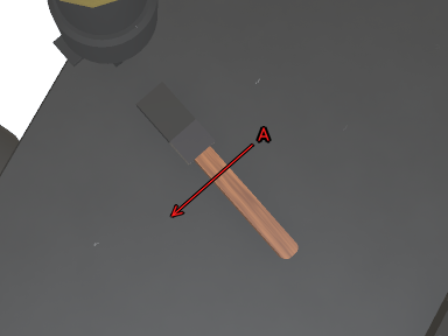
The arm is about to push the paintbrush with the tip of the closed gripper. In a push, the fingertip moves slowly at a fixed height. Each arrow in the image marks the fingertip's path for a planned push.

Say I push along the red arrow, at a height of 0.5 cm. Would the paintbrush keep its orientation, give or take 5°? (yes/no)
no
